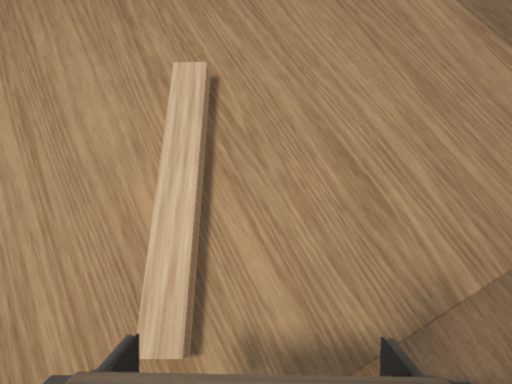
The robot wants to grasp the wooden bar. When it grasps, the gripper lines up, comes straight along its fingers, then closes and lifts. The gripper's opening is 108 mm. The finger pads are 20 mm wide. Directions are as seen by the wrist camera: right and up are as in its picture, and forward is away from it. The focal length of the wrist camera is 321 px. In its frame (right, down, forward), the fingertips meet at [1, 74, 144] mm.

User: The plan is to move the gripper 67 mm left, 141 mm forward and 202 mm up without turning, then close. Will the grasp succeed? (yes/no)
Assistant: no

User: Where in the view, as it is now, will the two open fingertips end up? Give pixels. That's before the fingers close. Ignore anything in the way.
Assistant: [121, 48] and [242, 48]

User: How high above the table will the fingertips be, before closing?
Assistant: 68 mm
